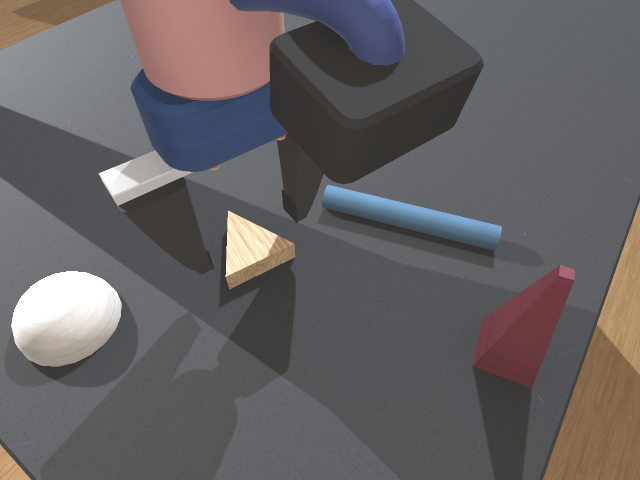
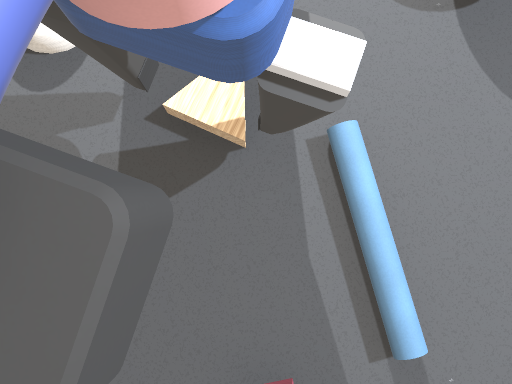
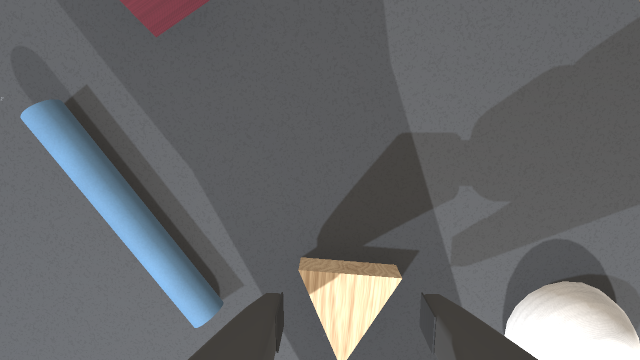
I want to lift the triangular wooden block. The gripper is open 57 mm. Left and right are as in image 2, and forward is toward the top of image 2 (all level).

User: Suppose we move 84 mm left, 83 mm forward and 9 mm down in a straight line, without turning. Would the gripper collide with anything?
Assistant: Yes.
